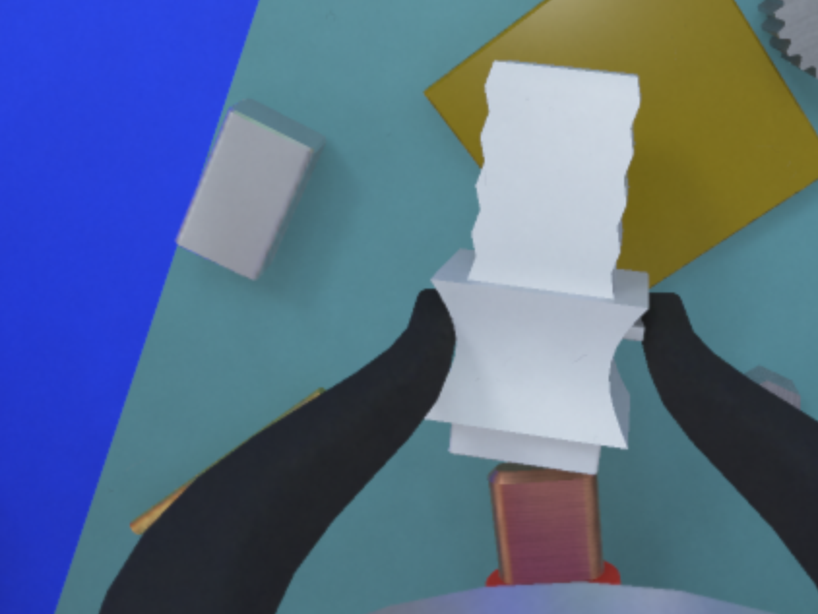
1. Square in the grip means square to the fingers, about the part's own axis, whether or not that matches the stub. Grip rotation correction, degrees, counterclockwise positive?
+6°
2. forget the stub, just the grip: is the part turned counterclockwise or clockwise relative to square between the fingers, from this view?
clockwise
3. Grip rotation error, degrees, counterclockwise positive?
-6°
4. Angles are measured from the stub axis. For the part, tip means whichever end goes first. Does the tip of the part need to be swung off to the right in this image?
Yes.
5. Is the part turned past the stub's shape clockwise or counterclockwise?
clockwise
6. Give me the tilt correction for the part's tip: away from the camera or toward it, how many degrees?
Away from the camera, 6°
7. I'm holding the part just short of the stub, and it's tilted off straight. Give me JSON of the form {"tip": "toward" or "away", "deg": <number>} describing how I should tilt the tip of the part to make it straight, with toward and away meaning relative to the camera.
{"tip": "away", "deg": 6}
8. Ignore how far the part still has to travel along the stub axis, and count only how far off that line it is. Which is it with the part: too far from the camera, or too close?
Too close to the camera, 7 mm.
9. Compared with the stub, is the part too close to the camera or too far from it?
Too close
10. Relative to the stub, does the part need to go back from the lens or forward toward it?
Back from the lens, 7 mm.
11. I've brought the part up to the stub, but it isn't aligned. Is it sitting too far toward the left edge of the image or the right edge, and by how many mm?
The left edge, 3 mm
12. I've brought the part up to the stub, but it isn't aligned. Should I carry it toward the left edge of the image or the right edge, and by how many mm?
The right edge, 3 mm
